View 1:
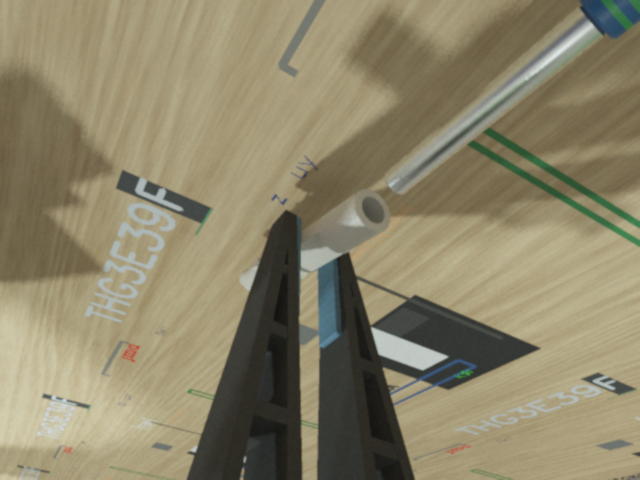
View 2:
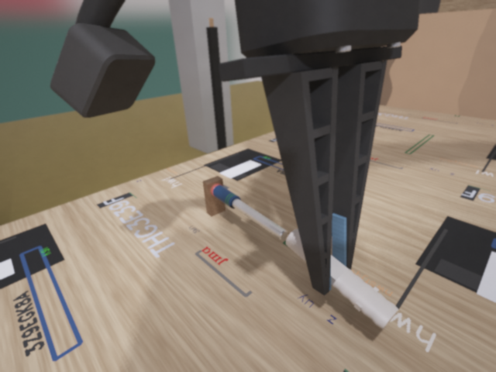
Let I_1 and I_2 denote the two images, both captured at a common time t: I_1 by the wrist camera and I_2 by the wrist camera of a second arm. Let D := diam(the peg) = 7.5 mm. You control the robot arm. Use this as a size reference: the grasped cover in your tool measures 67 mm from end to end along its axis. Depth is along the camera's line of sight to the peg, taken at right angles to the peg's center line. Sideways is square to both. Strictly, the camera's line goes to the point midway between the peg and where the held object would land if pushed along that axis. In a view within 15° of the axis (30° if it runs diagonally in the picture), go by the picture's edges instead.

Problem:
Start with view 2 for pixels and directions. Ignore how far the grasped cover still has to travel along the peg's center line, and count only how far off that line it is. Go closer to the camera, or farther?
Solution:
Farther.
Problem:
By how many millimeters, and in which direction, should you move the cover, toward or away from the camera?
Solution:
3 mm away from the camera
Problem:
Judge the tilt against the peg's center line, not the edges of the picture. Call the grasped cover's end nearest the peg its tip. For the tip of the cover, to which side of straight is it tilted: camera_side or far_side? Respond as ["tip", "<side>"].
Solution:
["tip", "camera_side"]
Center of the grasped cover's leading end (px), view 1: (373, 209)
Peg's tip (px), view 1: (393, 184)
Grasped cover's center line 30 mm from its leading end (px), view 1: (311, 249)
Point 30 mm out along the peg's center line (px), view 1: (325, 239)
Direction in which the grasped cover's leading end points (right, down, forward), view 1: [0.57, -0.37, -0.73]
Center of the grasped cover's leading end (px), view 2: (292, 236)
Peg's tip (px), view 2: (284, 235)
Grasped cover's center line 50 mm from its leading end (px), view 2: (361, 294)
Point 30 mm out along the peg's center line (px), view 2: (320, 260)
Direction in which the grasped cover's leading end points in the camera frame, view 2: [-0.62, -0.47, 0.62]
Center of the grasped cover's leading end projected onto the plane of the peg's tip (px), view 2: (284, 231)
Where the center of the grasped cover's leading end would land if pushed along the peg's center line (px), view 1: (393, 193)
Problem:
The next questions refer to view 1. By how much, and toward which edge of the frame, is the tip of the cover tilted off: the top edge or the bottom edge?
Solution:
5° toward the bottom edge
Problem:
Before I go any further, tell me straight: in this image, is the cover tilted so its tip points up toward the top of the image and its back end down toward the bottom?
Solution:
No
